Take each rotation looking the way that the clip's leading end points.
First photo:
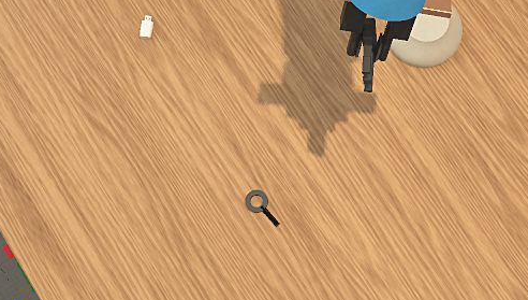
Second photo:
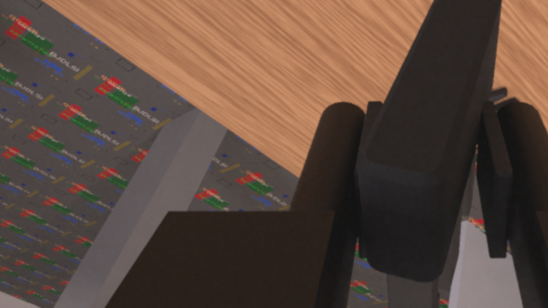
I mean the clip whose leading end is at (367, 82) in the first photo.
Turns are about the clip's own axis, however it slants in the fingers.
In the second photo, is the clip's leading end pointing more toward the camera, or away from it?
Away
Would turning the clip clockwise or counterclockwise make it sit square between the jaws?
Counterclockwise
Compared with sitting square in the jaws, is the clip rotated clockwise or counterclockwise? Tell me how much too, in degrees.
15.5° clockwise
